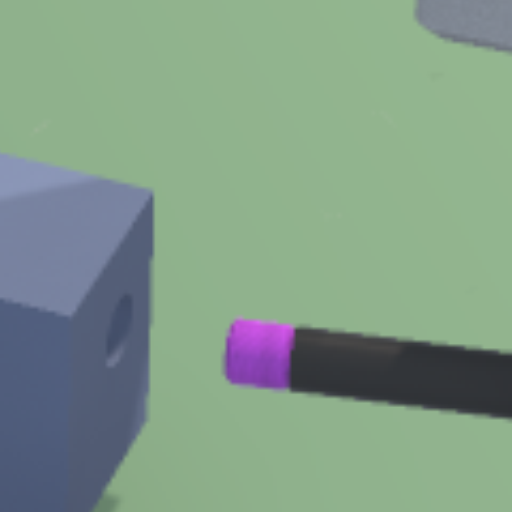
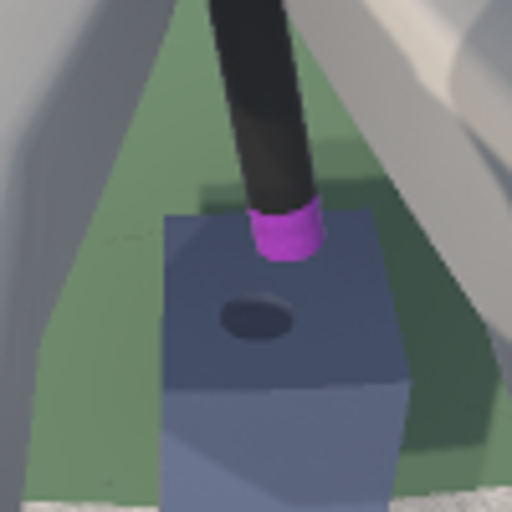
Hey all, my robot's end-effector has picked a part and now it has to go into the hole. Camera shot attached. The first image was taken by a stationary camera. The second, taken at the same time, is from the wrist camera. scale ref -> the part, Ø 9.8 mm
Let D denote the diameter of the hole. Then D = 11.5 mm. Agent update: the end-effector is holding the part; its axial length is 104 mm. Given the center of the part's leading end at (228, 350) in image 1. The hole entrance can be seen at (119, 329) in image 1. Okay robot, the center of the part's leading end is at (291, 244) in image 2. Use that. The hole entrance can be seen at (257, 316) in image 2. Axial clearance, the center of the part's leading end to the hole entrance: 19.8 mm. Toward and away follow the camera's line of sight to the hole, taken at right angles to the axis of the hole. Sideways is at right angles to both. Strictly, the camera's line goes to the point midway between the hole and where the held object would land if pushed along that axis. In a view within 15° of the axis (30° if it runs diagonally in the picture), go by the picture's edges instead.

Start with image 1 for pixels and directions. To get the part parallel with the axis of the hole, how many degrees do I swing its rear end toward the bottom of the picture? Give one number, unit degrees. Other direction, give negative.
7

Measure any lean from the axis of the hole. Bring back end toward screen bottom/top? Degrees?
Toward screen bottom, 7°

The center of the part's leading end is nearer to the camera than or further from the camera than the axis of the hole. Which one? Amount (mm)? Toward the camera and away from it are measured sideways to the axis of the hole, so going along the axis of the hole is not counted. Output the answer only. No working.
nearer, 6 mm

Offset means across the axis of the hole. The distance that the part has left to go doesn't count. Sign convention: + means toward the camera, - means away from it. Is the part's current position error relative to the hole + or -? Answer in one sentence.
The error is +.

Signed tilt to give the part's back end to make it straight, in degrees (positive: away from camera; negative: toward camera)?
-7°
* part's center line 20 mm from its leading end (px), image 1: (354, 366)
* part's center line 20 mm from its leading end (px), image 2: (272, 143)
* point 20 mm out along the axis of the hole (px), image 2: (262, 225)
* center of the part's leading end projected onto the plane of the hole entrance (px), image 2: (284, 334)
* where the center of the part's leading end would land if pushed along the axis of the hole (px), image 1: (111, 320)
